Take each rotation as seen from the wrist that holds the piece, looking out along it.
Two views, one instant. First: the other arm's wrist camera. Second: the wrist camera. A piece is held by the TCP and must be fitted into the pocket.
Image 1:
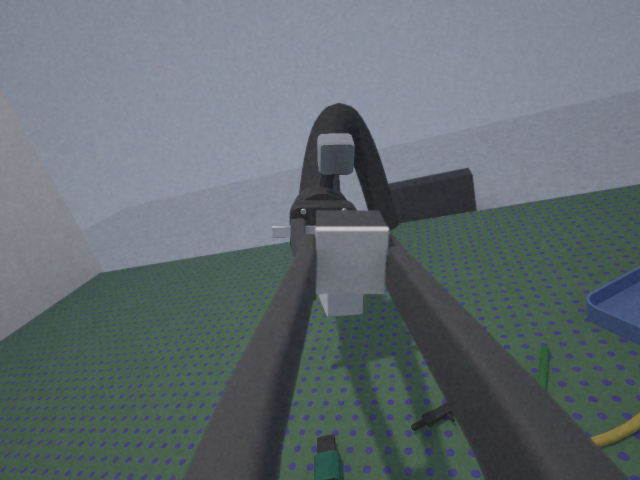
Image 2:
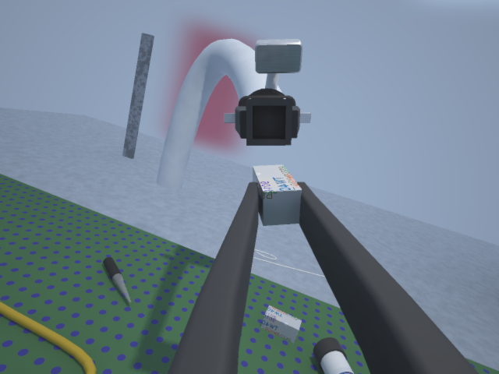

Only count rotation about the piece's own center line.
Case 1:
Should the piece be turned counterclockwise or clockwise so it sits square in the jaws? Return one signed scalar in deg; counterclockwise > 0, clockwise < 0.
0

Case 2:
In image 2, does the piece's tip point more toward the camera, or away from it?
away
